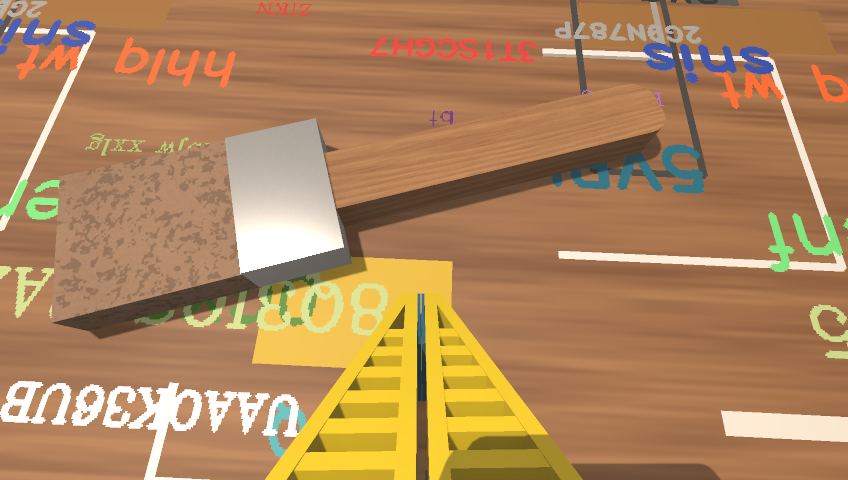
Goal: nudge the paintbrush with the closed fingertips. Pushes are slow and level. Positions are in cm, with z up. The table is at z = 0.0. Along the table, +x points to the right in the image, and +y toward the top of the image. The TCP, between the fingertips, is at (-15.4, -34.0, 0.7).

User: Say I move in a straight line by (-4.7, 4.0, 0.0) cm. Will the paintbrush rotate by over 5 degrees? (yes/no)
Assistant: yes

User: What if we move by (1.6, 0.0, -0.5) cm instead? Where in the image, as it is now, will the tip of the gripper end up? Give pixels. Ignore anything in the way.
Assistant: (481, 323)

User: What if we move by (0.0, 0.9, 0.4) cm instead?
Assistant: (421, 280)
